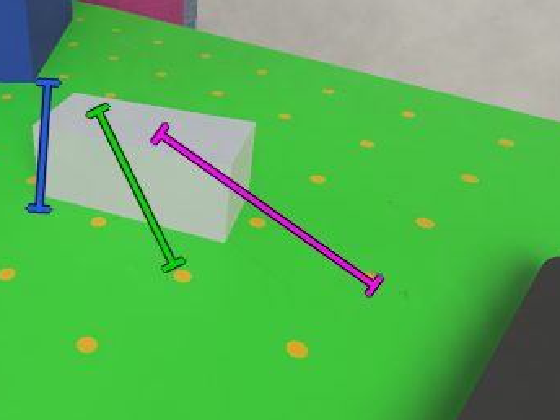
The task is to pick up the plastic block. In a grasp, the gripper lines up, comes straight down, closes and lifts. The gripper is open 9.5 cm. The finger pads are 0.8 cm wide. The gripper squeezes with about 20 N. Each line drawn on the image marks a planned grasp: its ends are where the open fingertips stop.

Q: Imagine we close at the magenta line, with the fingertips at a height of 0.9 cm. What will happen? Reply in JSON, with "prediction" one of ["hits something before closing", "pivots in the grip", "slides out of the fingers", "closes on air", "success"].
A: {"prediction": "slides out of the fingers"}
